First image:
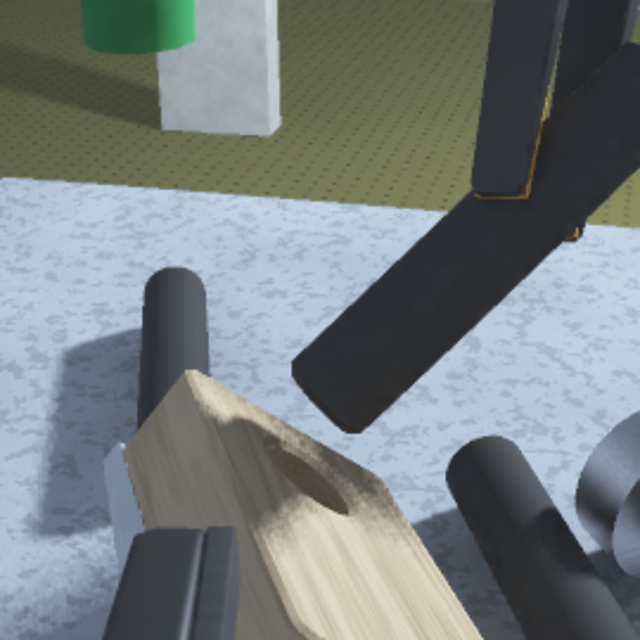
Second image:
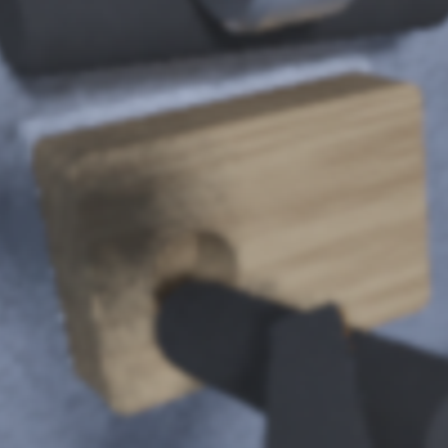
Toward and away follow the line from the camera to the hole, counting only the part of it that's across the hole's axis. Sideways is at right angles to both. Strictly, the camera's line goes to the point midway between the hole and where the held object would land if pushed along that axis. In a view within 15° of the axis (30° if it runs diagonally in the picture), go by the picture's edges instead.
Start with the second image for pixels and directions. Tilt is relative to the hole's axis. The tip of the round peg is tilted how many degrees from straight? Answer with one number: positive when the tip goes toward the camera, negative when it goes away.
-8.0°

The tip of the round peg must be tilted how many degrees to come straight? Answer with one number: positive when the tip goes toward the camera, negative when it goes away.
+8.0°

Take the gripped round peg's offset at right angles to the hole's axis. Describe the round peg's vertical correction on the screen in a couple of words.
Move it up

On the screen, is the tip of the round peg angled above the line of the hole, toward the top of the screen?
No

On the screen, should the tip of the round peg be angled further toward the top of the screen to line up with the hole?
Yes

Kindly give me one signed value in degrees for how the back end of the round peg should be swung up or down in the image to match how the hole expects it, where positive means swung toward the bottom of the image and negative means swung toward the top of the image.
+5.6°
